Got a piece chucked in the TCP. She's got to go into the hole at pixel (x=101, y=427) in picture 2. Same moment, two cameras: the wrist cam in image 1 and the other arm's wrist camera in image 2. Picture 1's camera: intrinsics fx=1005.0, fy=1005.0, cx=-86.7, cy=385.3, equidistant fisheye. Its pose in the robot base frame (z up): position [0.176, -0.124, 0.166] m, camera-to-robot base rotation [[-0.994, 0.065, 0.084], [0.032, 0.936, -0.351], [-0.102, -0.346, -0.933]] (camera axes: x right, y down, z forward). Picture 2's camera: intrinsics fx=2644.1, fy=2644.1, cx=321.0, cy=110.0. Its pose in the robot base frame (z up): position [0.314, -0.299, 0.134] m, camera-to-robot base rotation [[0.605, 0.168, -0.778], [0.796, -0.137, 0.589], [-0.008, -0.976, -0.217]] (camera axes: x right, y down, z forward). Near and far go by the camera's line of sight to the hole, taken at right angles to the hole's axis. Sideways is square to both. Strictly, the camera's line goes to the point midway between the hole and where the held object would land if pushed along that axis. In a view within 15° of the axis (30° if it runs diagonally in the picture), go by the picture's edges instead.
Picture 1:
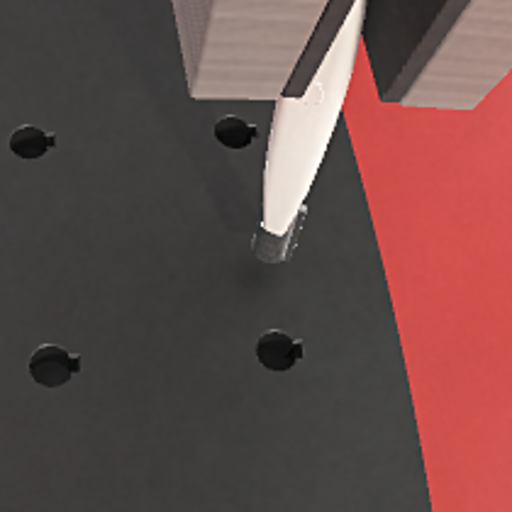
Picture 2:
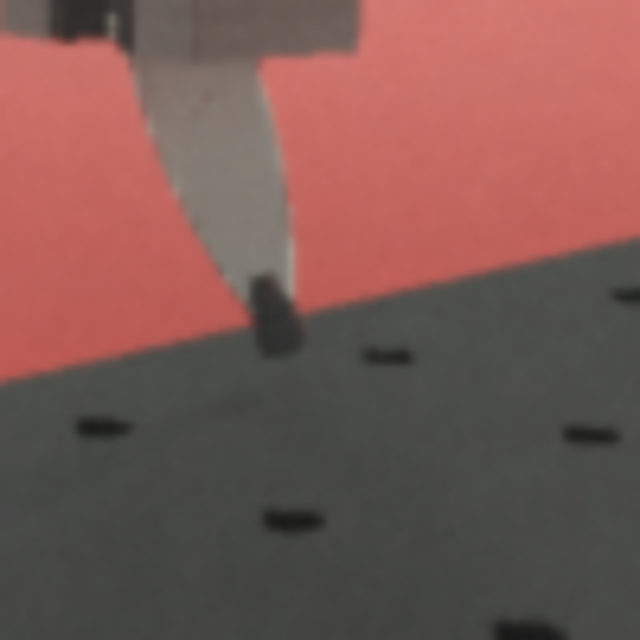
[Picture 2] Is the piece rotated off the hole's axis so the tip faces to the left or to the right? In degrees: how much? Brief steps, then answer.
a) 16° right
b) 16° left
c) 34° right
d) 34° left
Tip at (285, 348)
20 mm back along its center line: (213, 130)
If it were straight, that would be at (282, 112)
The difference has a component of 69.7 px to the left
At about 12.38 px/mm, that's 69.7 / 12.38 = 5.6 mm
Its upper end leans asin(5.6 / 20) = 16° that way, so its tip points to the right
Answer: a
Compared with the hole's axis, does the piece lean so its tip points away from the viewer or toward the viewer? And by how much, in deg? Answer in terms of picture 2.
6° away
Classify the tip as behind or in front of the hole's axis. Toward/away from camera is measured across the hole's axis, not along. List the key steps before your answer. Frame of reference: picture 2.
Picture 2: tip at (285, 348), hole at (101, 427)
Picture 1: tip at (268, 250), hole at (233, 131)
Let g be the gap along the axis, d the offset away from picture 2's camera, and s the offset to the right in picture 2
s ≈ 14.9 mm
In picture 2 it looks 6.0 mm out along the axis: 0.94 g + 0.33 d - 0.01 s = 6.0
In picture 1 it looks 7.7 mm across the axis (right is positive): 0.99 d - 0.17 s = 7.7
Solving: g = 2.9 mm, d = 10.3 mm
Answer: behind
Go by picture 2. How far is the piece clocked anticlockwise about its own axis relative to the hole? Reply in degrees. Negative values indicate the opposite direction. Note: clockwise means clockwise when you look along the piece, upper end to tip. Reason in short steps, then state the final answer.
Across its tip, its midline runs from (261, 355) to (308, 340)
Matched to the hole, that would run from (266, 359) to (303, 336)
So it's rolled about 30° clockwise
Answer: -30
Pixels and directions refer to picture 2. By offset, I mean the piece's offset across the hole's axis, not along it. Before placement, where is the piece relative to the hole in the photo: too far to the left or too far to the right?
It's too far to the right.
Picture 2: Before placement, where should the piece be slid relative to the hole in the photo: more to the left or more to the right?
It should be slid more to the left.
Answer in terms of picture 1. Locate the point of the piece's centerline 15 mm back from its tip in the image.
(298, 147)
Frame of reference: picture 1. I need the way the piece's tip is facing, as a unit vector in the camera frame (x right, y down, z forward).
[0.04, 0.61, 0.79]
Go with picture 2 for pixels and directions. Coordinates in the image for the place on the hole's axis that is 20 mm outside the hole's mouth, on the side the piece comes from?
(94, 181)
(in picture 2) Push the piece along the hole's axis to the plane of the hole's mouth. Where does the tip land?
(285, 381)
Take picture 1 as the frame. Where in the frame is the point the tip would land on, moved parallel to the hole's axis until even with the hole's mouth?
(262, 262)
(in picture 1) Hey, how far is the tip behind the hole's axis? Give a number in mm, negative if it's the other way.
-16.0
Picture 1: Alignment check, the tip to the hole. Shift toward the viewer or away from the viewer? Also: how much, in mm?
16.0 mm away
